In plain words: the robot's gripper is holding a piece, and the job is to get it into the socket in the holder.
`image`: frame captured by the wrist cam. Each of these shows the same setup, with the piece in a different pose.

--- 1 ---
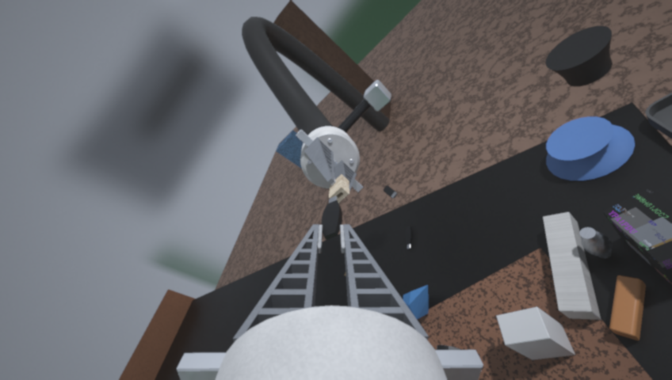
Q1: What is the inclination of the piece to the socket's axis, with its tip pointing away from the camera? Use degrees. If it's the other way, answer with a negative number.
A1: 0.0
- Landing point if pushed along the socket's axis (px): (333, 191)

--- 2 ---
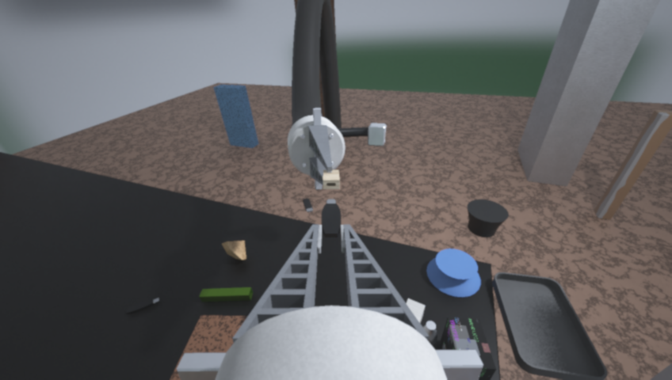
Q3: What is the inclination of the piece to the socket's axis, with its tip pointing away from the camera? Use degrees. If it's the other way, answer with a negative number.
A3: 0.0
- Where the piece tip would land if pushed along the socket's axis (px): (331, 184)

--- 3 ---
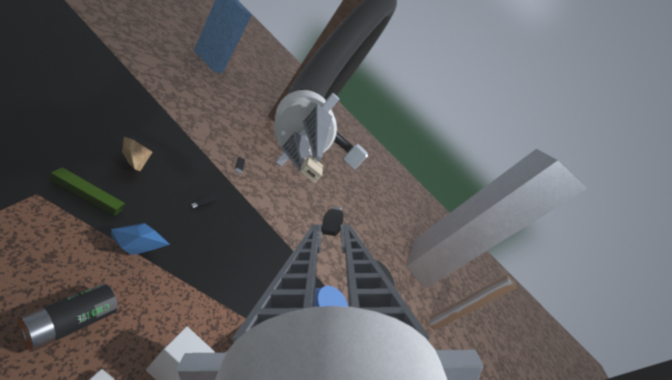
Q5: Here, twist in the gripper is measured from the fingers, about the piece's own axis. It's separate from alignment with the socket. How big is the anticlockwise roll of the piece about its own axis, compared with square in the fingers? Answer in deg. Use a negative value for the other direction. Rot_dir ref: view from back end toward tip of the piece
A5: -6.6
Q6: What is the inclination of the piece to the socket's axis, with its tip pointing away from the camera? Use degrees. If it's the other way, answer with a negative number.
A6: 8.5
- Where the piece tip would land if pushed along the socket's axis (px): (336, 200)

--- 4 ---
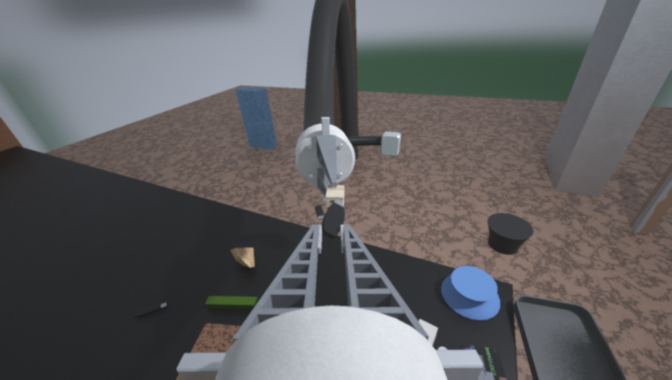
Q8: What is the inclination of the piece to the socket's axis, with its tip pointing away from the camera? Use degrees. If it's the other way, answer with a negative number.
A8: 0.1
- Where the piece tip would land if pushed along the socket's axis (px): (339, 196)

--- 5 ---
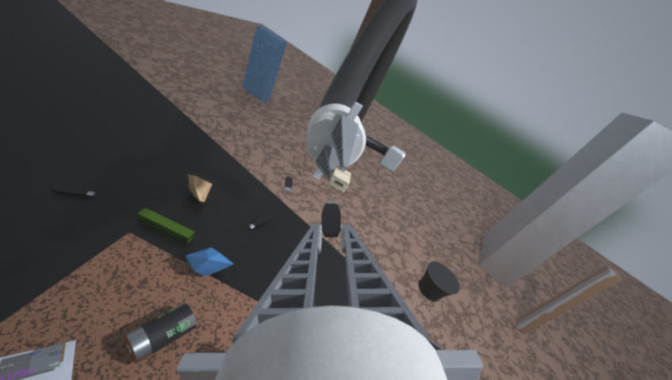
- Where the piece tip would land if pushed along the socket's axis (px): (333, 192)
